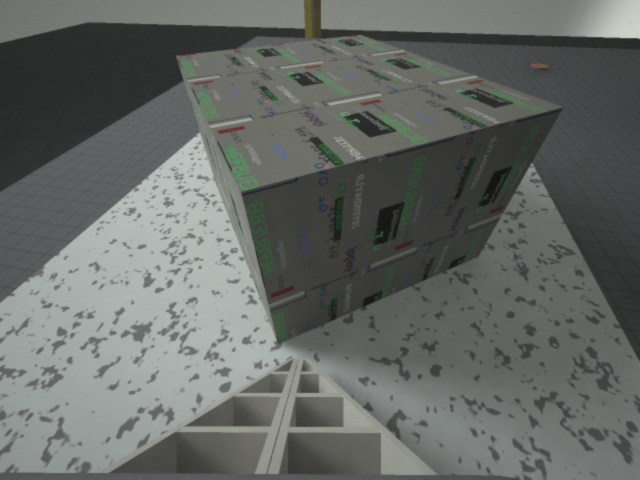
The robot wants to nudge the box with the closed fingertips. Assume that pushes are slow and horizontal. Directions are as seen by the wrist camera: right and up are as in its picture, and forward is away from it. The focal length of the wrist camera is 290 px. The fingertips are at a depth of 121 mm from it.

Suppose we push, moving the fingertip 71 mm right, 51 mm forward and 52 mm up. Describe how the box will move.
It slides, and turns counterclockwise by about 15° (seen from above).
